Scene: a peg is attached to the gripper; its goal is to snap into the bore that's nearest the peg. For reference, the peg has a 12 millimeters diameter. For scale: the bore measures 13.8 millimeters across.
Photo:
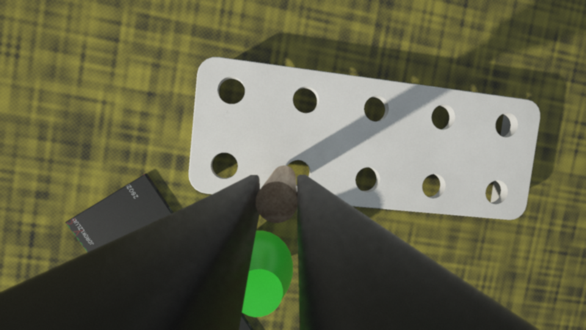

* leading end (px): x=283, y=177
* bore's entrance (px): x=297, y=172
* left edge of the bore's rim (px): x=284, y=173
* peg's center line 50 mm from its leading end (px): x=279, y=193
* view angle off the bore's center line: 9.0°
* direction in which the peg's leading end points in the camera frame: [0.00, -0.07, 1.00]

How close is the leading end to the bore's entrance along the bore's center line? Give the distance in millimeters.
Hard to tell when looking along the axis: about 2 to 19 mm. A look from the side would help.
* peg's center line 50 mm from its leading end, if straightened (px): x=294, y=193

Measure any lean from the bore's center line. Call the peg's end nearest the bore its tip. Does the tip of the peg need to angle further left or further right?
Further left

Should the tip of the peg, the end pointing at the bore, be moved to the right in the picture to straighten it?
No

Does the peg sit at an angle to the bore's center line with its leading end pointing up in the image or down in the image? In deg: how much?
down, 0.2°

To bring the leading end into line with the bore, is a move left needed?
no

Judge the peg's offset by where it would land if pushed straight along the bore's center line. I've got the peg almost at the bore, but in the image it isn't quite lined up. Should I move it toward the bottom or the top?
top

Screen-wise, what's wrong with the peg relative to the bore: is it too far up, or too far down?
It's too far down on the screen.
